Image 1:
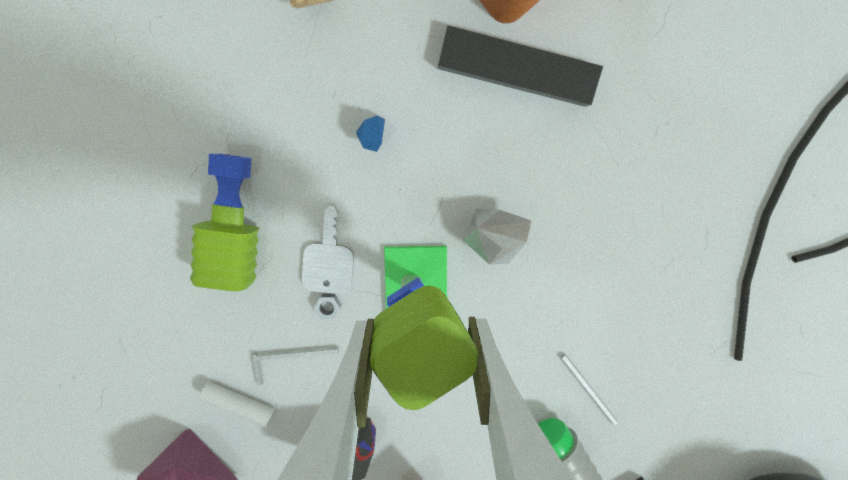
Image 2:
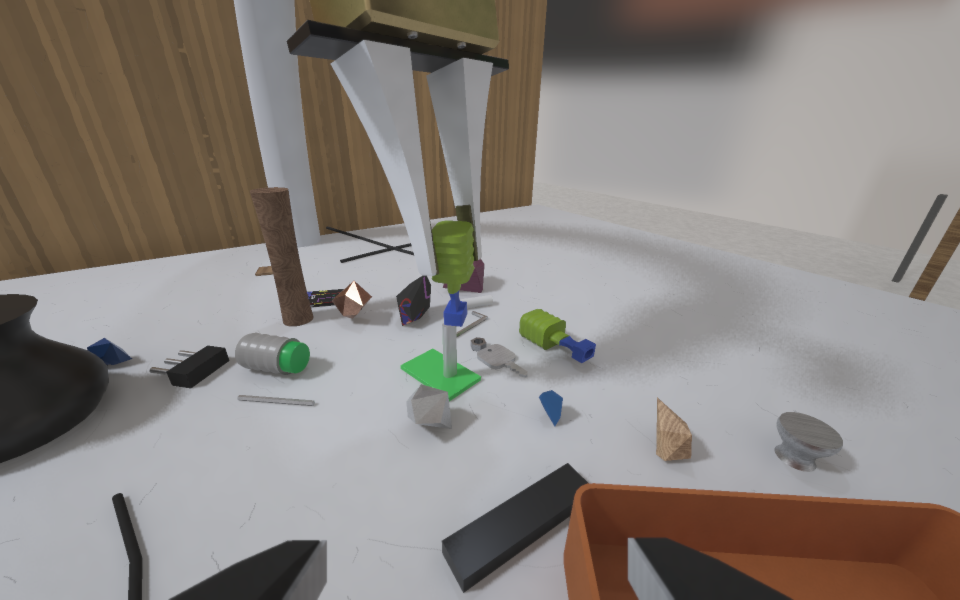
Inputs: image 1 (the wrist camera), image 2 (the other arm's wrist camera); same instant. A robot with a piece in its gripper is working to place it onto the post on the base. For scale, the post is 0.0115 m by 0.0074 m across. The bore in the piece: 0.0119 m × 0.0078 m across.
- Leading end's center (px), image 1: [410, 299]
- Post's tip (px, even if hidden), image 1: [410, 309]
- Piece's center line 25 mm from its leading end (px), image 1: [414, 316]
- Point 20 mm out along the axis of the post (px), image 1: [409, 326]
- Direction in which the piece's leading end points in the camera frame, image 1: [-0.10, -0.15, 0.98]
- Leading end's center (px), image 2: [456, 319]
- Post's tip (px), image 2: [449, 323]
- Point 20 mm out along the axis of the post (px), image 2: [448, 299]
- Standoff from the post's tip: 7 mm
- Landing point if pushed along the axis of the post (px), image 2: [456, 327]
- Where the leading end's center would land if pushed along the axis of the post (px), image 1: [410, 294]
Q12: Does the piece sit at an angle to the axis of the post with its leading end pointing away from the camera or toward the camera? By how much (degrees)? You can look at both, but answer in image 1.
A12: 3° away
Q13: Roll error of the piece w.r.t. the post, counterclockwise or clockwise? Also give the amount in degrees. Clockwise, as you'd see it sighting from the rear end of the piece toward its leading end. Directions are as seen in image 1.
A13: 31° counterclockwise
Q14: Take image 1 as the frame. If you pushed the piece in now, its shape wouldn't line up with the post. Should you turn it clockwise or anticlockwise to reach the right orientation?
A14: Turn it clockwise.
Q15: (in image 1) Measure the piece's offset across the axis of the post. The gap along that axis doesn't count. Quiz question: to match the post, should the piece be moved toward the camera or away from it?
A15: Away from it
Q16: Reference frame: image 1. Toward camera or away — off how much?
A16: 8 mm toward the camera.
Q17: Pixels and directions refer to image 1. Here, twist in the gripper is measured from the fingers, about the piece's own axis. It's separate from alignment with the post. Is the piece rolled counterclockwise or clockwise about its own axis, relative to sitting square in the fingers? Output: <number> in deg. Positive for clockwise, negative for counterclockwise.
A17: -31
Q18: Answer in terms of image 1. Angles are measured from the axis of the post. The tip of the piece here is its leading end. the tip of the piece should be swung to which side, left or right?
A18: right
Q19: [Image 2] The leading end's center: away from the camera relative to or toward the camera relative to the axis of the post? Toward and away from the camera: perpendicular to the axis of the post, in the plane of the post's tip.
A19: Toward
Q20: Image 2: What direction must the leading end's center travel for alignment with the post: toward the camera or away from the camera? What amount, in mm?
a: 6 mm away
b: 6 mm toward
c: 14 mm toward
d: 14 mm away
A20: a
